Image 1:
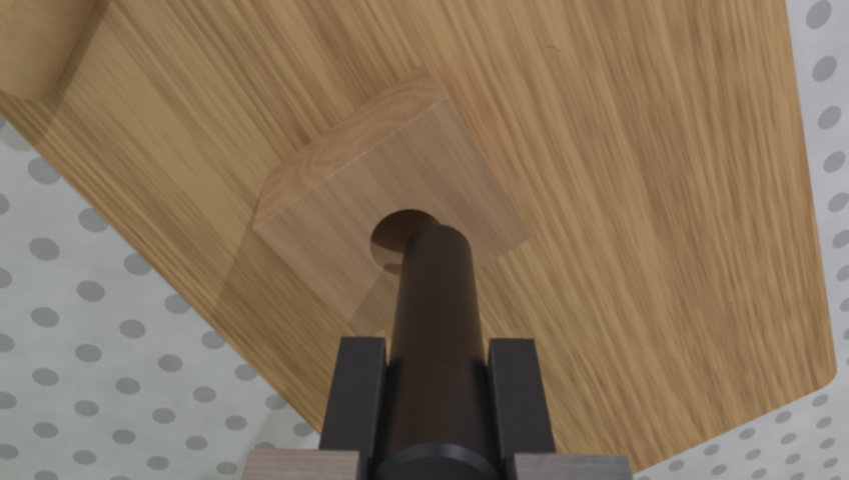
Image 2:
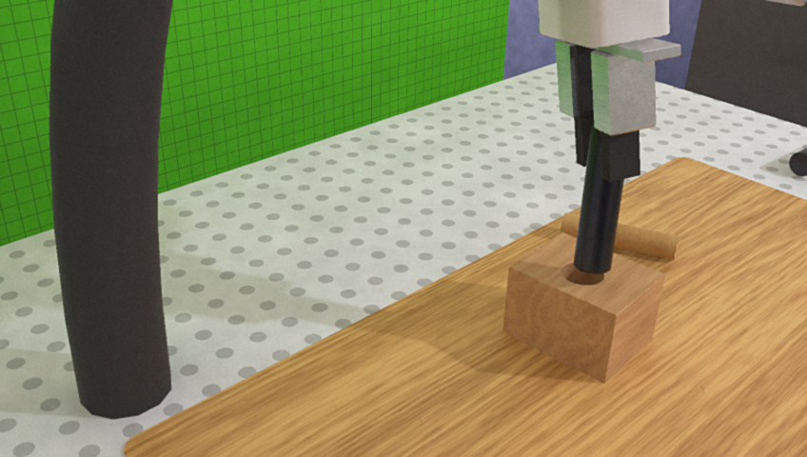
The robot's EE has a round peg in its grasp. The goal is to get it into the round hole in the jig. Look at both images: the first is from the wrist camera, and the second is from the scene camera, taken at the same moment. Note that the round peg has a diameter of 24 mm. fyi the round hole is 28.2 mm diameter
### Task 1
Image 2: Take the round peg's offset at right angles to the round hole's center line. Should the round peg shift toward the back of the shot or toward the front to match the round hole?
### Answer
Toward the back

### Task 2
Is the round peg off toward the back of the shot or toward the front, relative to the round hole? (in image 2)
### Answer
Toward the front

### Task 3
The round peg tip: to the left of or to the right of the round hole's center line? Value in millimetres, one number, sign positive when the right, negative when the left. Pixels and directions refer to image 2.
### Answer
+5.2

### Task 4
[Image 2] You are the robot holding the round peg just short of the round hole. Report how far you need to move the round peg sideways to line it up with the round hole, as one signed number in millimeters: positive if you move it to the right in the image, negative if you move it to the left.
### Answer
-5.2 mm

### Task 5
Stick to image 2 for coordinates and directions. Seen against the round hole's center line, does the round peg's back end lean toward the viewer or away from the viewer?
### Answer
away

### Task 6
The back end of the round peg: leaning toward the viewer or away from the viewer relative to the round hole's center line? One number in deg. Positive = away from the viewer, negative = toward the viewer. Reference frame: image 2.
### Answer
+11
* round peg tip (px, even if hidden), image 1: [437, 253]
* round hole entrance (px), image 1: [408, 243]
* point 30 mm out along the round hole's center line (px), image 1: [419, 289]
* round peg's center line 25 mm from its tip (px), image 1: [437, 288]
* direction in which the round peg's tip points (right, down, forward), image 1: [0.02, -0.41, 0.91]
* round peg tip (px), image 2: [591, 268]
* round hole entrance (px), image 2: [582, 273]
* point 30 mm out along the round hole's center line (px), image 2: [588, 234]
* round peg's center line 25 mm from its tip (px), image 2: [596, 231]
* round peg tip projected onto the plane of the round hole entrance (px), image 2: [589, 281]
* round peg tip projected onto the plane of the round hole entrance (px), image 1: [433, 240]
